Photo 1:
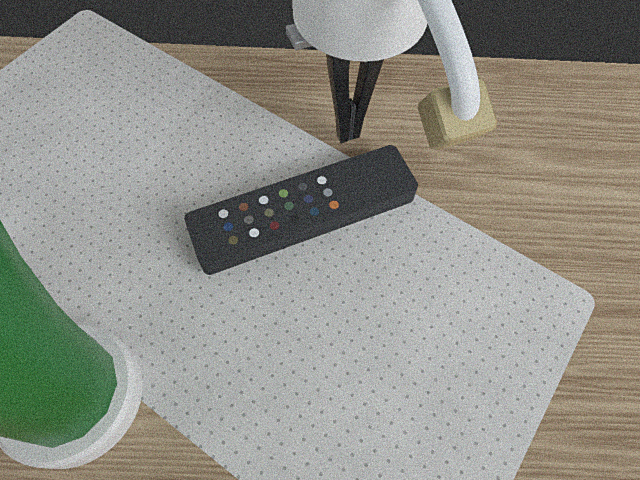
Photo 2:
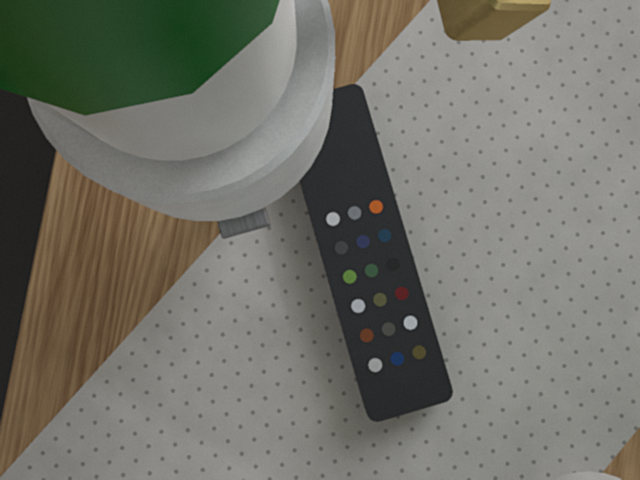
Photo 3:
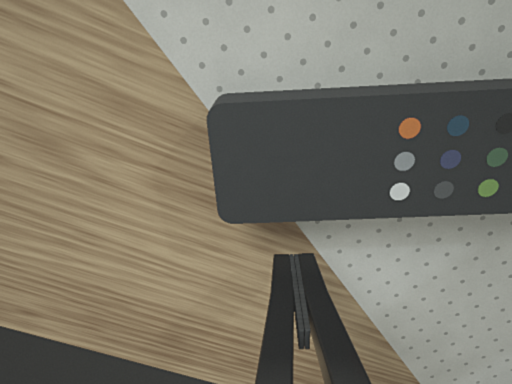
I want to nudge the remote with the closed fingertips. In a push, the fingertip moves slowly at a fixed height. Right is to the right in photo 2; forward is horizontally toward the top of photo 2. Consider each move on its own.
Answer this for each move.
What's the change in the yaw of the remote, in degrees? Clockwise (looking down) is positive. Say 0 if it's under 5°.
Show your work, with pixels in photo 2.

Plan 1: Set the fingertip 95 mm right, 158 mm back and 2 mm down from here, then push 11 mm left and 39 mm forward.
Center of mass: [363, 249]
Path: [427, 466] to [404, 390]
The line of the push goes through the center of mass.
That leaves almost no lever to turn it.
Answer: 0

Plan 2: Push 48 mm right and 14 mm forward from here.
Center of mass: [363, 249]
Path: [250, 170] to [338, 145]
Looking along the push, its line passes 59 mm left of the center of mass.
Pushing on the left turns it clockwise.
Answer: 16

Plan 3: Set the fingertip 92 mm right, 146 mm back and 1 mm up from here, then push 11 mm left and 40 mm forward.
Center of mass: [363, 249]
Path: [422, 444] to [400, 367]
Looking along the push, its line passes 1 mm right of the center of mass.
That leaves almost no lever to turn it.
Answer: 0

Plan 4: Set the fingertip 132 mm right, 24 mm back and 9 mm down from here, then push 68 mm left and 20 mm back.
Center of mass: [363, 249]
Path: [487, 216] to [365, 250]
Looking along the push, its line passes 1 mm left of the center of mass.
That leaves almost no lever to turn it.
Answer: 0

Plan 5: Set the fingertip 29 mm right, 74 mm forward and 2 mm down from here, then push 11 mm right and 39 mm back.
Center of mass: [363, 249]
Path: [303, 41] to [323, 109]
The line of the push goes through the center of mass.
That leaves almost no lever to turn it.
Answer: 0

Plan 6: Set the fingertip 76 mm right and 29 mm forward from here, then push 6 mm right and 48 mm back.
Center of mass: [363, 249]
Path: [389, 119] to [400, 205]
Looking along the push, its line passes 23 mm left of the center of mass.
The fingertip meets that side 81° from head-on, so it slides along it, and the force ends up near the center of mass.
Answer: 0
